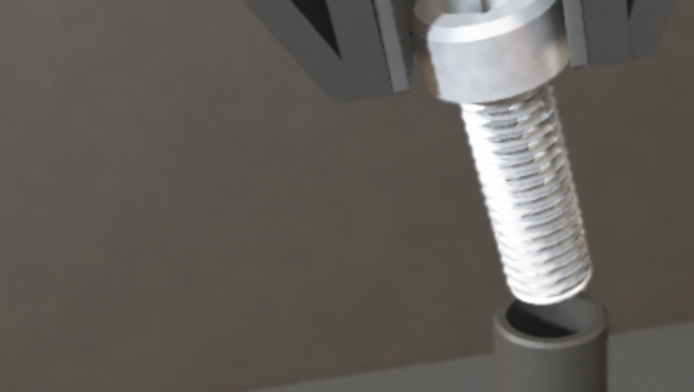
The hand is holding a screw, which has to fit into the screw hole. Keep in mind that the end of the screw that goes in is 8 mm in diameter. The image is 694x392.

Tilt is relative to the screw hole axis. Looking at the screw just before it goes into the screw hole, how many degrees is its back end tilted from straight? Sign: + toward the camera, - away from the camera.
+7°

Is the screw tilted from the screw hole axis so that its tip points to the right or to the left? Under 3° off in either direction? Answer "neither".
Right

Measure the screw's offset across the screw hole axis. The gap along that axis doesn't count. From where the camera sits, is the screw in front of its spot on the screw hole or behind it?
in front

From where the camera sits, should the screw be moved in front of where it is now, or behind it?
behind
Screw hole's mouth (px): (550, 313)
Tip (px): (551, 279)
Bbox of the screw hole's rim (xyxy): [505, 290, 595, 338]
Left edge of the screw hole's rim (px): (505, 314)
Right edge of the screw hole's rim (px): (595, 313)
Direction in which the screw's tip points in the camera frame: [0.22, 0.76, 0.61]
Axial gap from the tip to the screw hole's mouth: 5.2 mm
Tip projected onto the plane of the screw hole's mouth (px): (552, 326)
